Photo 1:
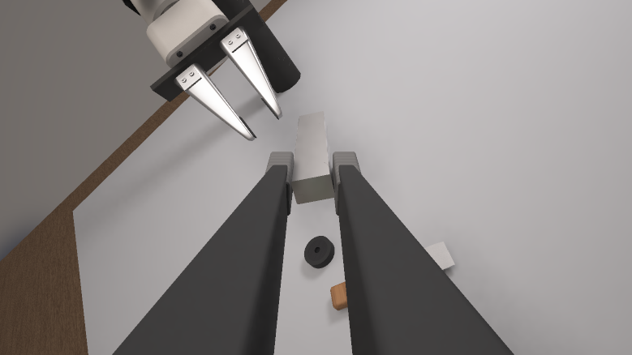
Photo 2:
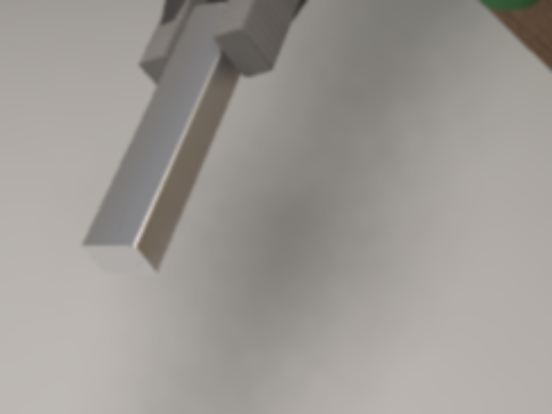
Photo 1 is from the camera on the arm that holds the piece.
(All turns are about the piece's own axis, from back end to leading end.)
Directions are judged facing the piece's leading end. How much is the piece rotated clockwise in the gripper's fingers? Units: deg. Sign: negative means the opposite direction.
+13

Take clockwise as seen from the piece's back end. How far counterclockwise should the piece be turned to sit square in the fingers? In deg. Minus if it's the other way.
-13

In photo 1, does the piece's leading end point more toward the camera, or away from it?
Away
